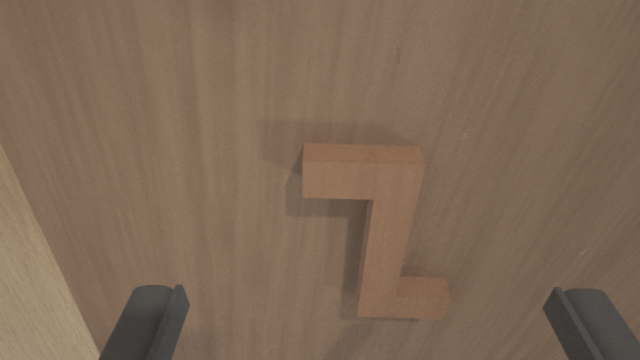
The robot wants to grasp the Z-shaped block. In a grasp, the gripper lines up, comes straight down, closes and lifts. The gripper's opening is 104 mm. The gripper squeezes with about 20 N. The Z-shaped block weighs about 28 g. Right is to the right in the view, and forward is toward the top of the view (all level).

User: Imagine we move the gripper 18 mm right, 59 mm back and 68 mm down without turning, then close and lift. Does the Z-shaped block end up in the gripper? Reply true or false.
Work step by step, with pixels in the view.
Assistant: Open fingertips: [283, 253] and [479, 254]
Their height above the table: 4 mm
Way in: clear.
The fingers overlap it by 10 mm from their tips.
Width at the pads: 18 mm
Once gripped, the pads press on it head-on.
Weight: about 28 g
Center of mass: [383, 243], 11 mm horizontally from the middle of where it's gripped
The pads can hold that.
Answer: true

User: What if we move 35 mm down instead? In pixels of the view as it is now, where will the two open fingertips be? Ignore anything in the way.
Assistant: [215, 214] and [502, 215]

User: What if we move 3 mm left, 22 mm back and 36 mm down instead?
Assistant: [218, 252] and [478, 254]

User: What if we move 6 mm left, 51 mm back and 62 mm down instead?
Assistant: [233, 252] and [440, 253]

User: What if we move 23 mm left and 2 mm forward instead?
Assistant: [107, 287] and [468, 290]

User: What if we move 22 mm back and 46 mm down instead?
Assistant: [231, 233] and [476, 234]

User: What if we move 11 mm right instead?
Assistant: [224, 294] and [586, 297]
